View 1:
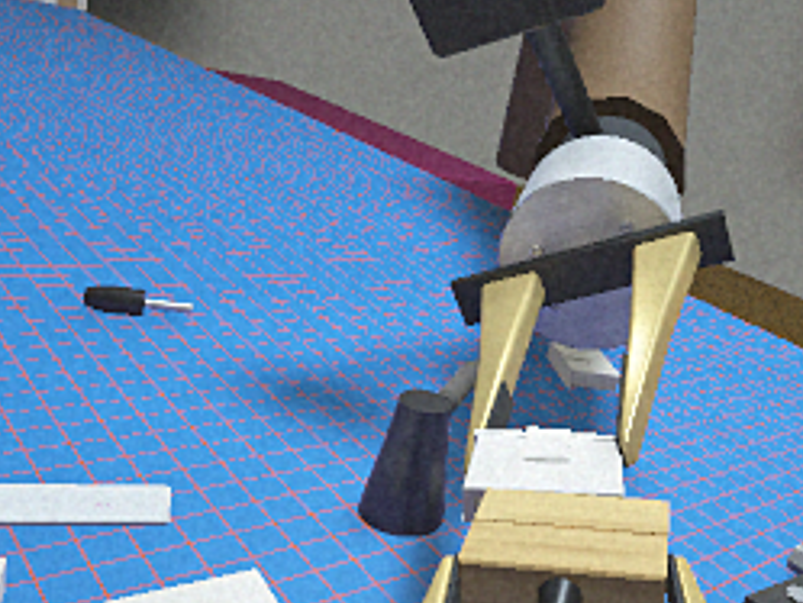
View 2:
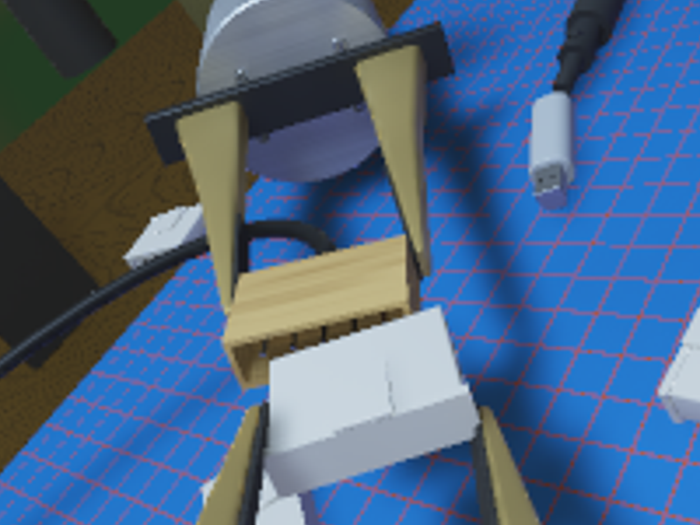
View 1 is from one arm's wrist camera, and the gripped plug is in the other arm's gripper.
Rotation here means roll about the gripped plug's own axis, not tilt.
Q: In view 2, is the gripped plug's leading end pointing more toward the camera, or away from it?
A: Away
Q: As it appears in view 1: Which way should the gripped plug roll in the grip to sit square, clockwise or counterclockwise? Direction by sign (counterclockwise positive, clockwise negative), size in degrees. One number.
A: 18.5
